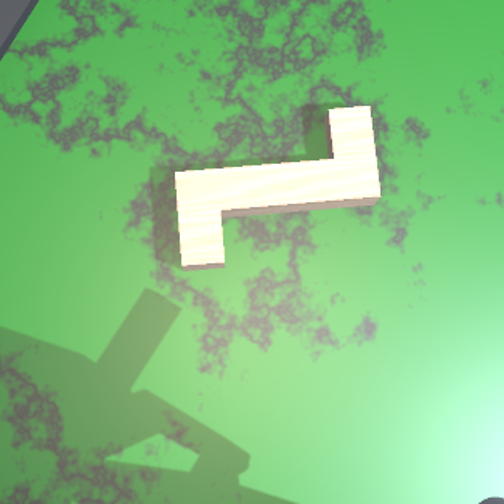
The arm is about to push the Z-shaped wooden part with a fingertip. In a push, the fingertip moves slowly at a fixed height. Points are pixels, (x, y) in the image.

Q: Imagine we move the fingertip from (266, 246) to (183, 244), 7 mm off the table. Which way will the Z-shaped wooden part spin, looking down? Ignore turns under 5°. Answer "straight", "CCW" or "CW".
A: CW
